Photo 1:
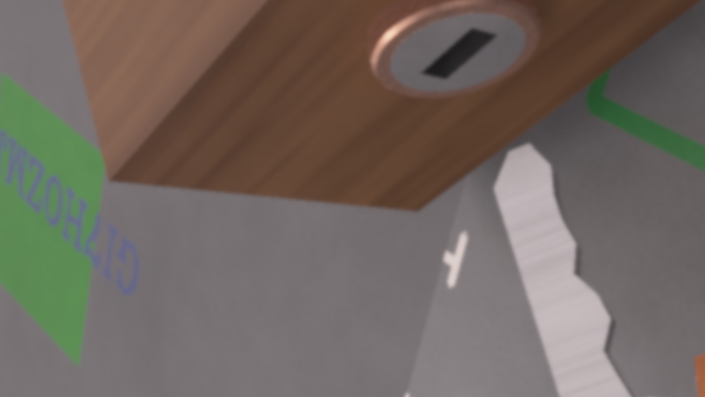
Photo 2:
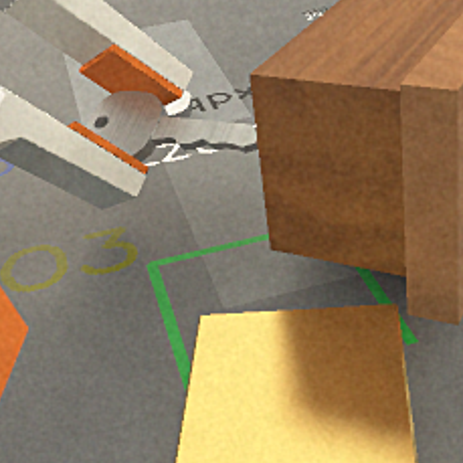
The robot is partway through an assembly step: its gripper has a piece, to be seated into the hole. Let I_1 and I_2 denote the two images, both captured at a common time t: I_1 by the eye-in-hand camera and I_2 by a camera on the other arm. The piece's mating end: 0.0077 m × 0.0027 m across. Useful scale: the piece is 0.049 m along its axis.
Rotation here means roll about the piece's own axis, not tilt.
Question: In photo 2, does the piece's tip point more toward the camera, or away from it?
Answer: toward

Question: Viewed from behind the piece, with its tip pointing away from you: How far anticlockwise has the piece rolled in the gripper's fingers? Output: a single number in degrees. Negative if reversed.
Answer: 0
